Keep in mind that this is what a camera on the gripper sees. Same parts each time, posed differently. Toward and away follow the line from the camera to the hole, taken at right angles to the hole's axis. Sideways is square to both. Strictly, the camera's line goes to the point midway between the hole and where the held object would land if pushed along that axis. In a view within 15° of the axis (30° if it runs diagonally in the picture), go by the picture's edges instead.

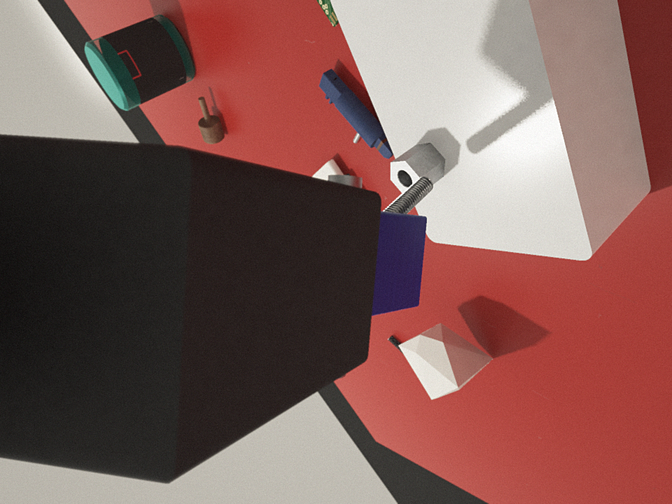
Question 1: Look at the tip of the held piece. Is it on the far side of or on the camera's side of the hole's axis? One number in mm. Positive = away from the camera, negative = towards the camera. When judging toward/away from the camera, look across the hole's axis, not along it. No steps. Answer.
-8
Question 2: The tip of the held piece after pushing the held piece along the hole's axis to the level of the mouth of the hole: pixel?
(428, 181)
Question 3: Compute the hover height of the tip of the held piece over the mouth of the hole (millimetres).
1 mm

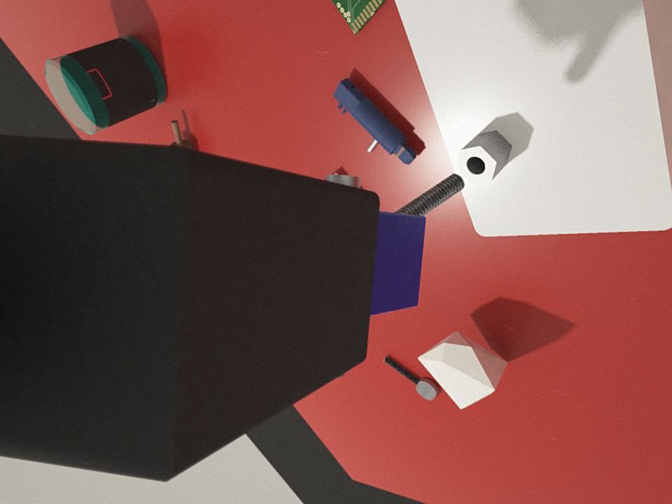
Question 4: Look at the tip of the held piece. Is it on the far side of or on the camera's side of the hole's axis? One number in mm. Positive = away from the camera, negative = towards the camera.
-8
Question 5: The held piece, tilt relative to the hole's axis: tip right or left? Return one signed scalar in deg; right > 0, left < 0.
10
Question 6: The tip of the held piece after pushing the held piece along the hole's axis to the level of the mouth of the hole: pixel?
(490, 148)
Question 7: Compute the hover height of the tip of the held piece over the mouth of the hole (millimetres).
20 mm

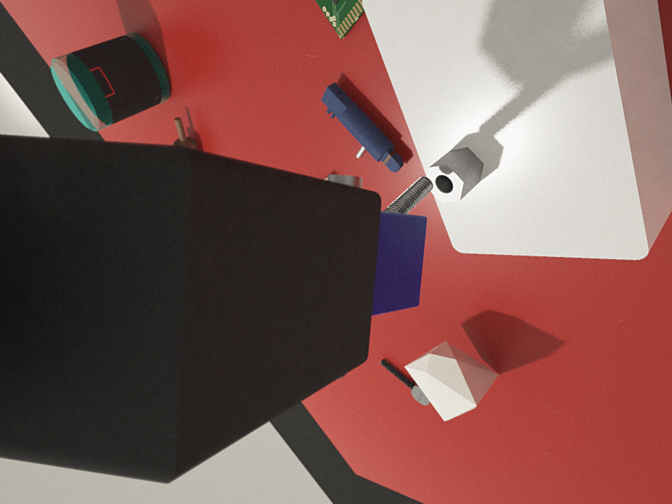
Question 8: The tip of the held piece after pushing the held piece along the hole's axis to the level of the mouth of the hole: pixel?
(436, 174)
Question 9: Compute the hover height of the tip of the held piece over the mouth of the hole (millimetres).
6 mm

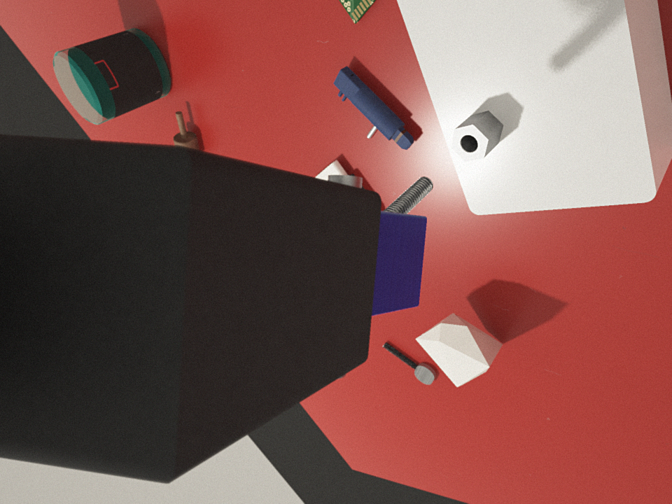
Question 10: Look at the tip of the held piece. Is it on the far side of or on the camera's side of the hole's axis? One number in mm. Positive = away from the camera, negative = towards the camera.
0
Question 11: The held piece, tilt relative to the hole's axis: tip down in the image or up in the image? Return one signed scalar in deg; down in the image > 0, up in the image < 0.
0
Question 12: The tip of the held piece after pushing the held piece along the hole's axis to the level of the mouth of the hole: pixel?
(468, 143)
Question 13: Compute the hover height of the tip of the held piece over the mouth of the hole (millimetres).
27 mm

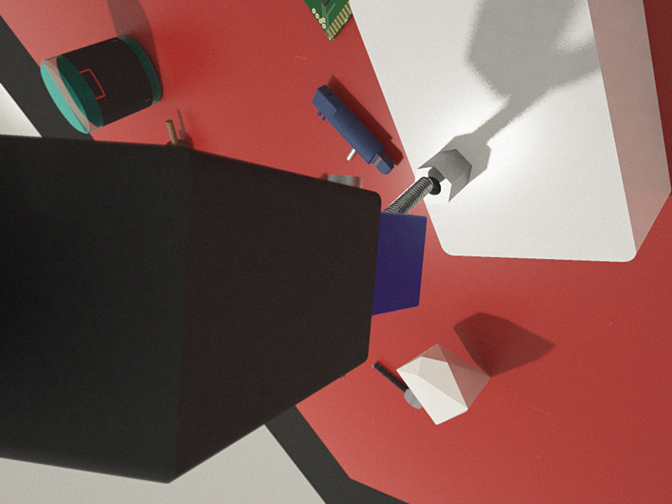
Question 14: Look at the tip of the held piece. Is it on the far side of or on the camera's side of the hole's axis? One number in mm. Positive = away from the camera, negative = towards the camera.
-1
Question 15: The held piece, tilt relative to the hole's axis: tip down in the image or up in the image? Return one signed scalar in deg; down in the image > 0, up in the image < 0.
-2
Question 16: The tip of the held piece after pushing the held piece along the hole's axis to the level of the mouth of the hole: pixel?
(430, 179)
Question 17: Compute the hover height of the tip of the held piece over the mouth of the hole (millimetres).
2 mm

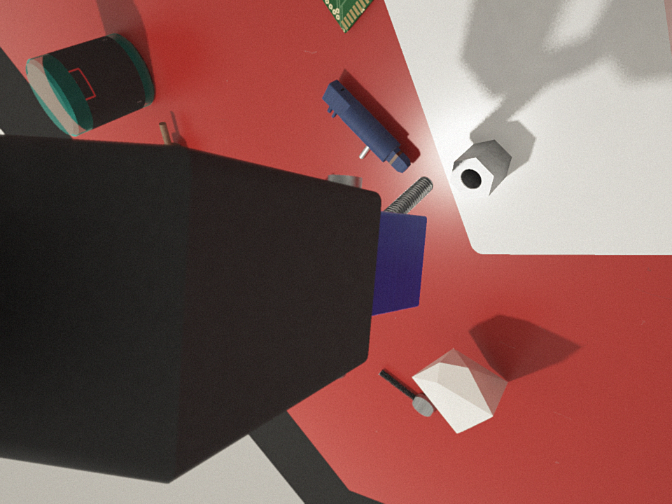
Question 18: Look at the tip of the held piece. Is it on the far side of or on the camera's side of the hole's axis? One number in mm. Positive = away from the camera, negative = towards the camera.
9
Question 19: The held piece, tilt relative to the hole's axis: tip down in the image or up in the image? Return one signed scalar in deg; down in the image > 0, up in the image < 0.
-1
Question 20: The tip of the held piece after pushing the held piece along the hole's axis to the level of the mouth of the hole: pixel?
(432, 177)
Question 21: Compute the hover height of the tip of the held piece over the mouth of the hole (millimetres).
4 mm

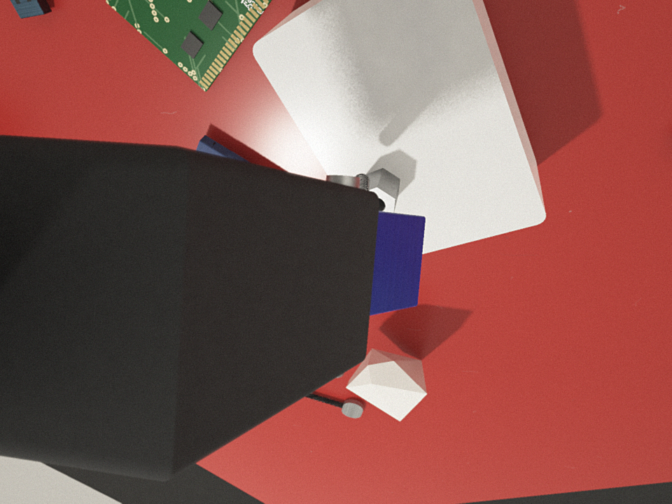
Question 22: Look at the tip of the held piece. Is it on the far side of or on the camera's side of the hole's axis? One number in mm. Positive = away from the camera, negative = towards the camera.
-8
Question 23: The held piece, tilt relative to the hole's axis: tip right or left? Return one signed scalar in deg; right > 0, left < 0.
-6
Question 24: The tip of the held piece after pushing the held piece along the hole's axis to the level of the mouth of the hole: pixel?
(362, 179)
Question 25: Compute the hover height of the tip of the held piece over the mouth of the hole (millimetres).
0 mm

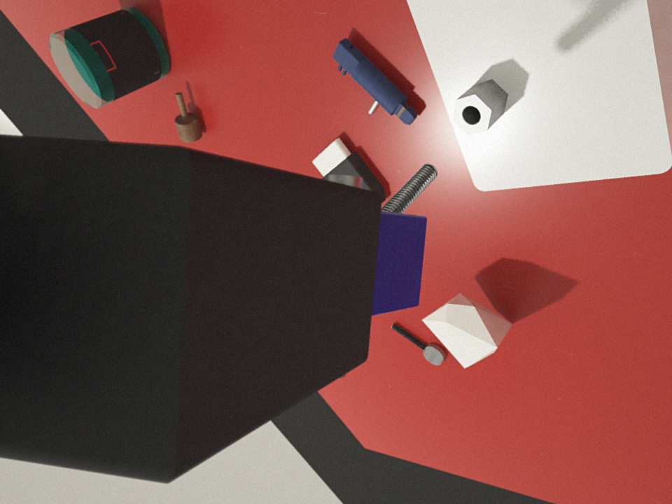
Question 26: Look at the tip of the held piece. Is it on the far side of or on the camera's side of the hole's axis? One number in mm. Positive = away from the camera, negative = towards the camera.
2
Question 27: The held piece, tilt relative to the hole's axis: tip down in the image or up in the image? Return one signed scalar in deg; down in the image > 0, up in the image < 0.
-2
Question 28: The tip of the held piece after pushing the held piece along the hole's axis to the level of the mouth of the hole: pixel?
(474, 128)
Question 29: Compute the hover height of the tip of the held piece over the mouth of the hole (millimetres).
26 mm
